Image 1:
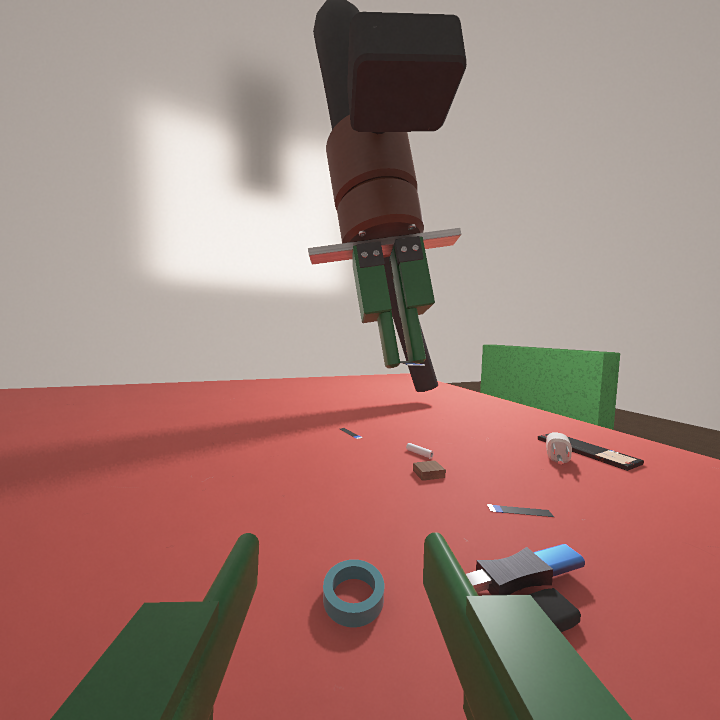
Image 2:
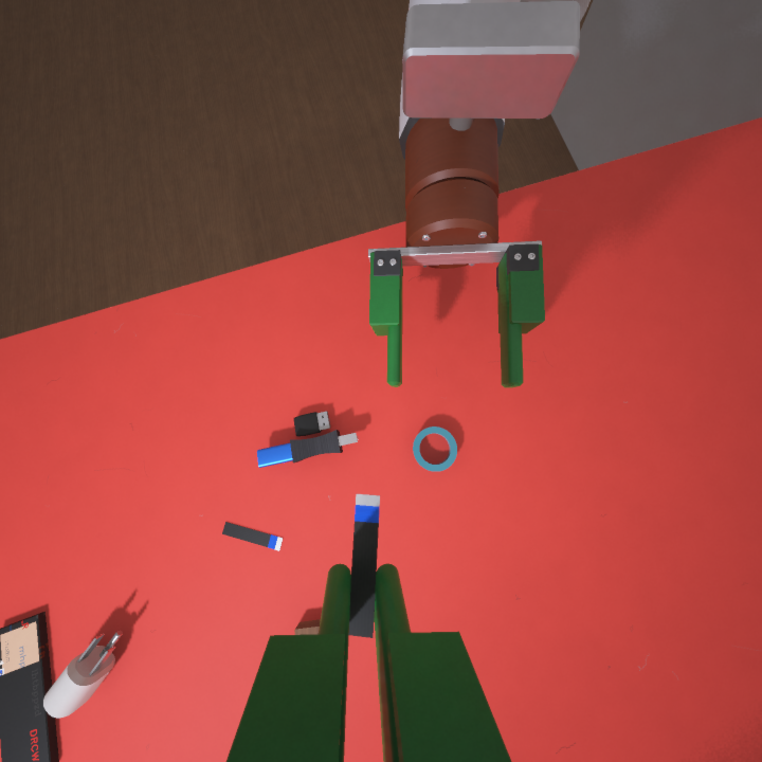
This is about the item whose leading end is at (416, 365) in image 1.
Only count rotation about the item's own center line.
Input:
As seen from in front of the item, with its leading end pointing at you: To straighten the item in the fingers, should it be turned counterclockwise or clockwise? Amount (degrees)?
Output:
10° counterclockwise
